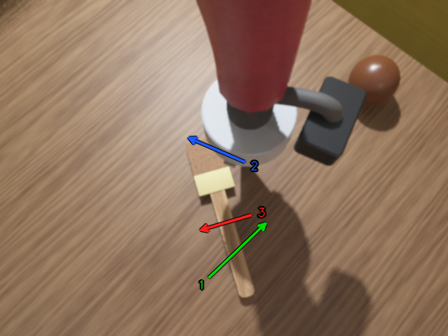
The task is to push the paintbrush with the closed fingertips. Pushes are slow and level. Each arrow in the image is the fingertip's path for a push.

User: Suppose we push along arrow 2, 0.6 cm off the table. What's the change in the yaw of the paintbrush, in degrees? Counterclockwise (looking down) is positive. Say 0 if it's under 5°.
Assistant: 17
